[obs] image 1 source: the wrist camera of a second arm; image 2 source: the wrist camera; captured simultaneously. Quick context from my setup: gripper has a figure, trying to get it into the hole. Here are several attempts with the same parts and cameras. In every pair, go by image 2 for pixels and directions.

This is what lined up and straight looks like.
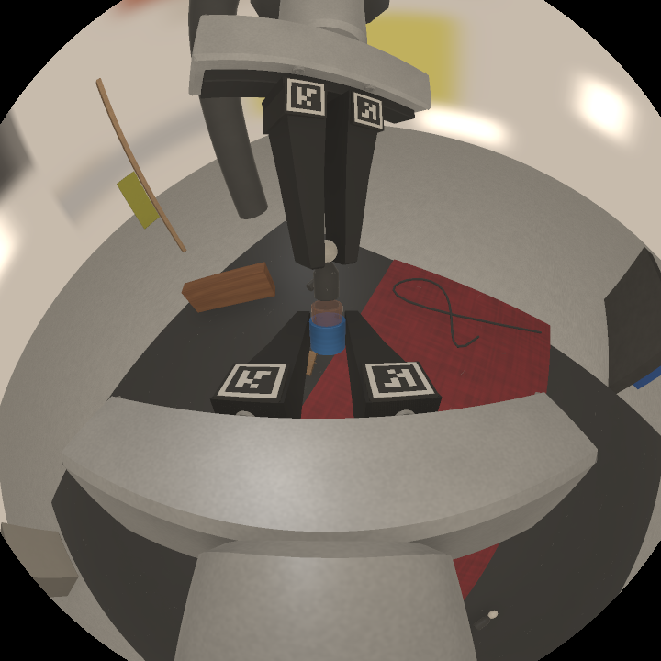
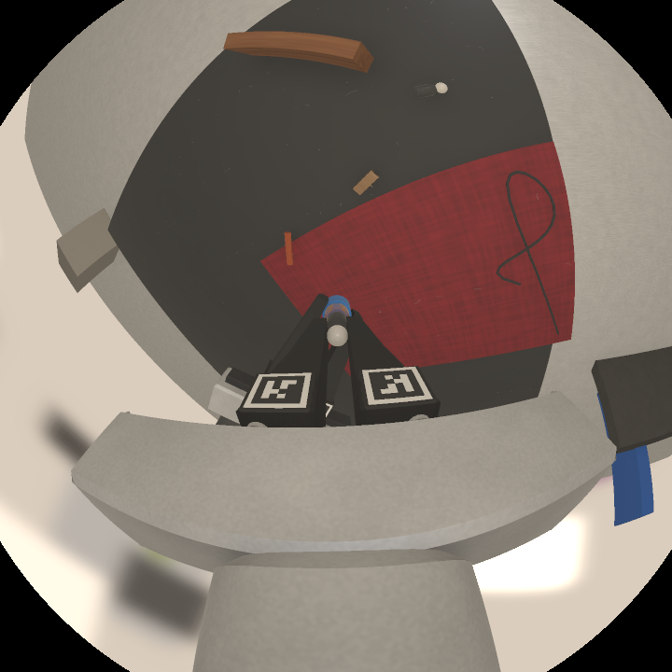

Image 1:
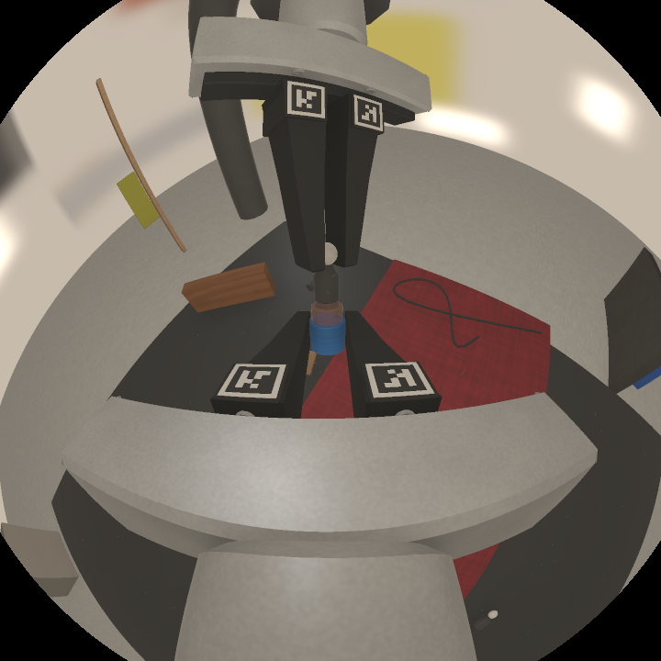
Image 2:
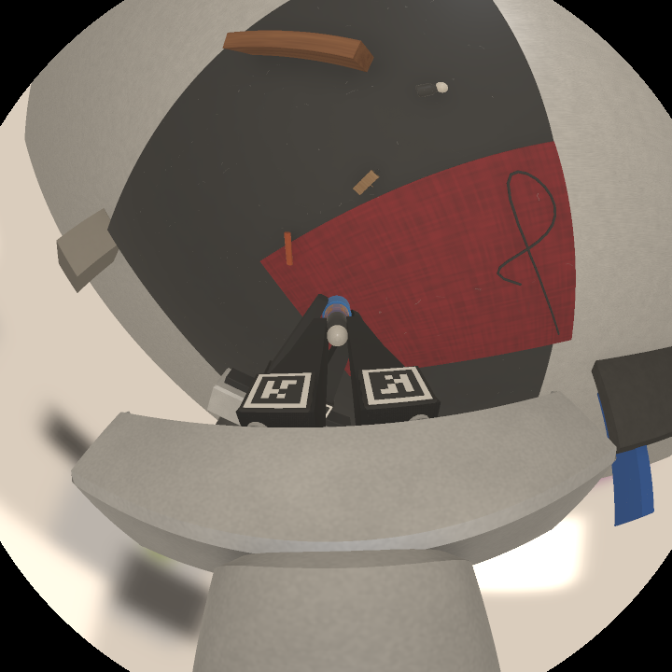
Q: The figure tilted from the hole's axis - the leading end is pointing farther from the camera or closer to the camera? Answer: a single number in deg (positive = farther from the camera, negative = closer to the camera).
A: 0

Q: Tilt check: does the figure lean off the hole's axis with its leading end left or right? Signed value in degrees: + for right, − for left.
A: 0

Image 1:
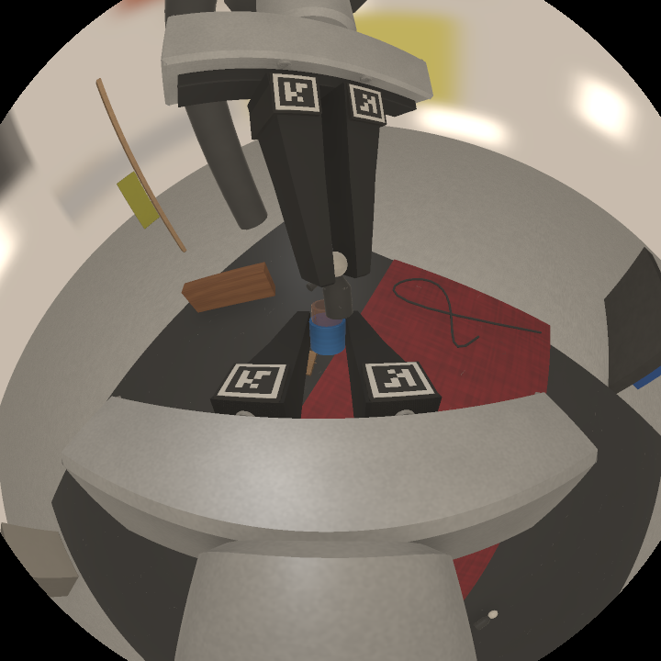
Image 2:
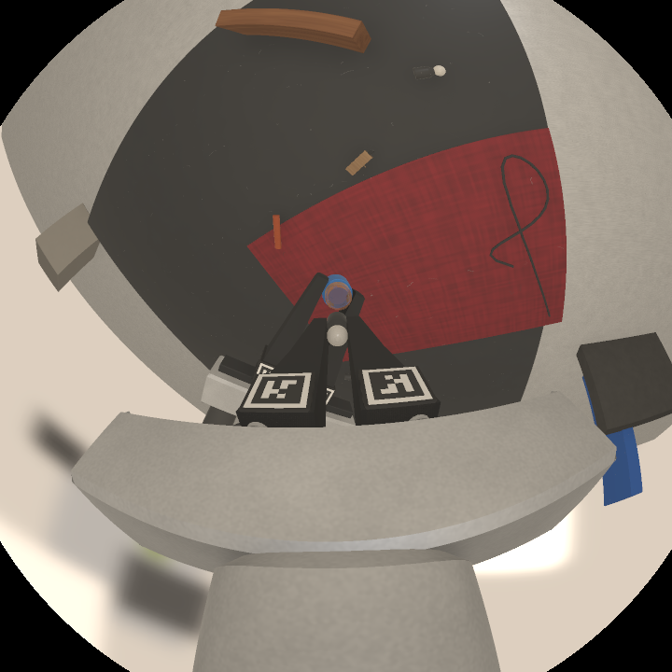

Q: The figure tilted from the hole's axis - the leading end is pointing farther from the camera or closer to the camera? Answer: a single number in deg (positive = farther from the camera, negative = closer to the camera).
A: 4

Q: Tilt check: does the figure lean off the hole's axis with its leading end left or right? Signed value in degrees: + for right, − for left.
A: 4

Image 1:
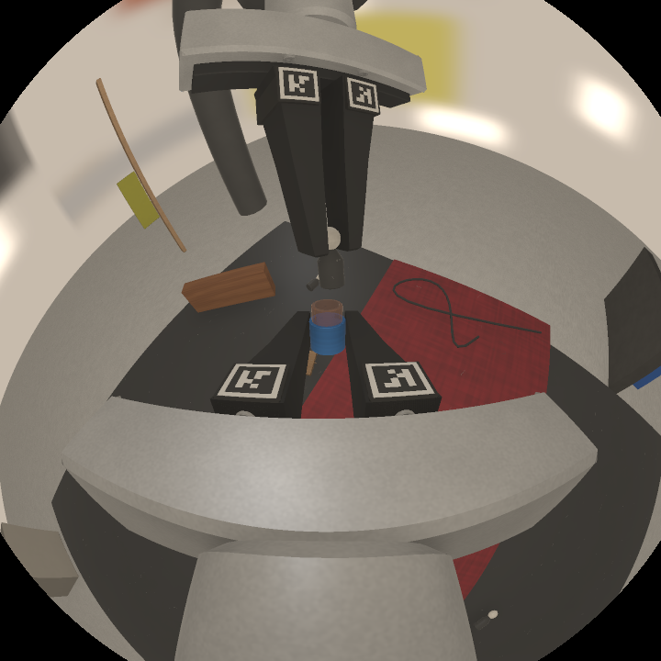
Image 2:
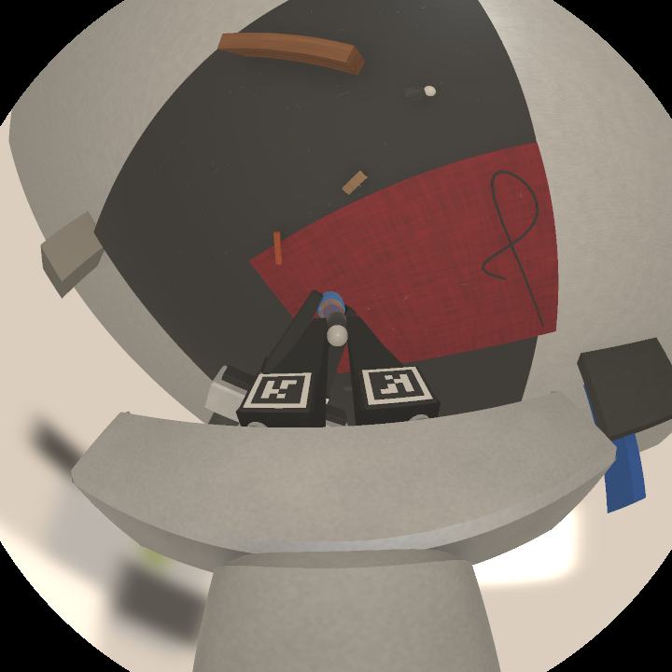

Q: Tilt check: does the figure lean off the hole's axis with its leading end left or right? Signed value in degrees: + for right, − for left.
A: 4

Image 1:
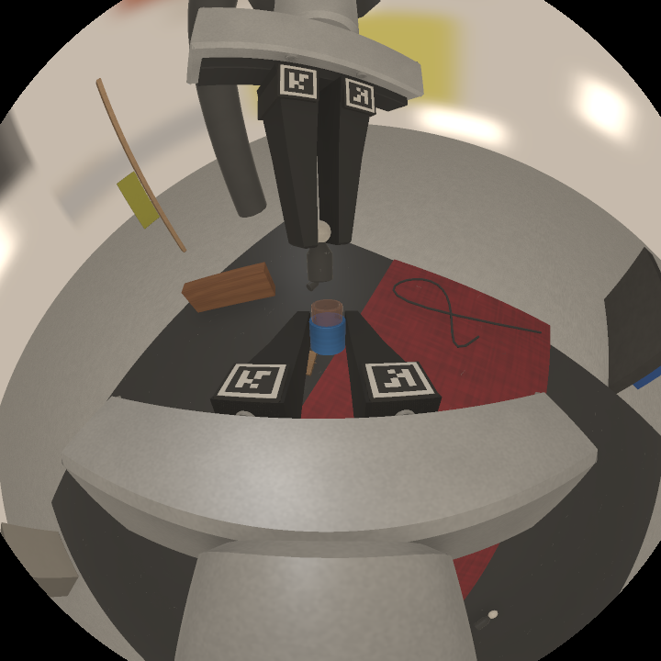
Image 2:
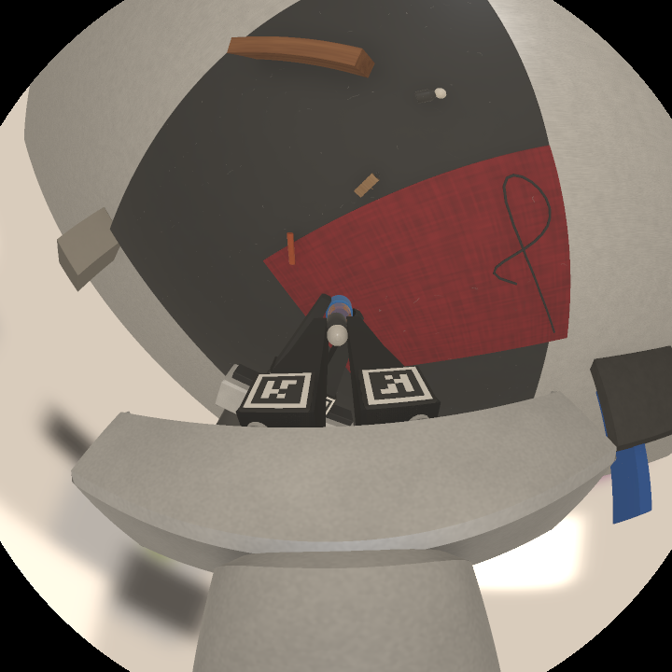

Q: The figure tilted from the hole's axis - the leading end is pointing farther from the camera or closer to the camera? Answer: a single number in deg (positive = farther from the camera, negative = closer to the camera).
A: 2

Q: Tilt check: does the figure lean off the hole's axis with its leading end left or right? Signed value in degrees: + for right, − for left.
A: -1
